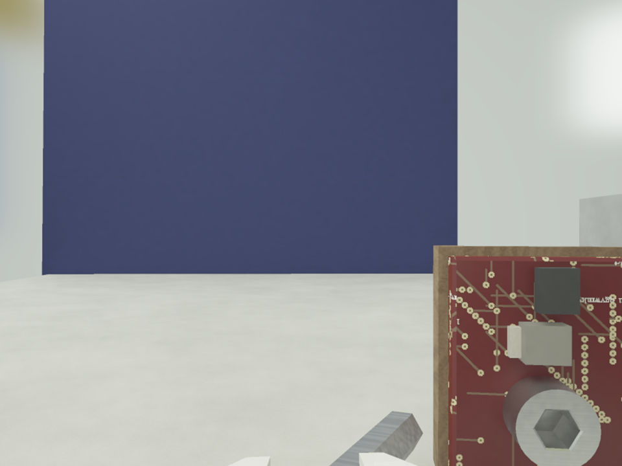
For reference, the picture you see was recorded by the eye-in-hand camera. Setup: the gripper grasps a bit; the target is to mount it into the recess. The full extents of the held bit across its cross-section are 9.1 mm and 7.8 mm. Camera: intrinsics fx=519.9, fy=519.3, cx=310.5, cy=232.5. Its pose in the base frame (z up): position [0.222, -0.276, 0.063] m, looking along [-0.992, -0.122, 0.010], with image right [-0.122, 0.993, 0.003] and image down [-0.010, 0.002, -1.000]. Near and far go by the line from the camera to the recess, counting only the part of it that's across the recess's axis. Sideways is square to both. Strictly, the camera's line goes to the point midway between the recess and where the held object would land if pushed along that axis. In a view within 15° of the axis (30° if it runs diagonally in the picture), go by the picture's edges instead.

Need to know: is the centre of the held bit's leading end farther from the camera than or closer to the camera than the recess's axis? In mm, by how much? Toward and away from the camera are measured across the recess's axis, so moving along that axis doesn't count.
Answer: Closer, 16.2 mm
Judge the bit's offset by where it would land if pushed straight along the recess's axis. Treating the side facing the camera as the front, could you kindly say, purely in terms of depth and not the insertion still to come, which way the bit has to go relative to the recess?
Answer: Toward the back
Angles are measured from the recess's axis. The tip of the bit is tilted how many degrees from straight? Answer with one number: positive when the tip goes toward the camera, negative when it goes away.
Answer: -11°
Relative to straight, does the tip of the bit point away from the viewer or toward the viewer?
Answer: away
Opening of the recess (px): (557, 430)
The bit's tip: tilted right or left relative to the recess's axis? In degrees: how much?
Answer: Right, 17°
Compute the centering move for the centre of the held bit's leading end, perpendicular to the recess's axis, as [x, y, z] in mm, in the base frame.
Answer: [0.0, 33.5, 0.0]
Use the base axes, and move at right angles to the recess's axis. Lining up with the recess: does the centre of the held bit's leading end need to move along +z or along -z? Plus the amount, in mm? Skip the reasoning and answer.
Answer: 0.0 mm
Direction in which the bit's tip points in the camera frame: [0.46, 0.02, 0.89]
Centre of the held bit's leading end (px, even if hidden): (403, 429)
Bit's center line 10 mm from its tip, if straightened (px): (406, 447)
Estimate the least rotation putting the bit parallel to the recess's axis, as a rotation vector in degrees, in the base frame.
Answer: [0, 1, 20]
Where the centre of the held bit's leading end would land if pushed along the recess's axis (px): (402, 422)
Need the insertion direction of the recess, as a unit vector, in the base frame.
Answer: [-1.00, 0.00, 0.00]
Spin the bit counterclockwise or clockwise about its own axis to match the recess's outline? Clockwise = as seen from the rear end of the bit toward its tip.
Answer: Clockwise
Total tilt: 20°
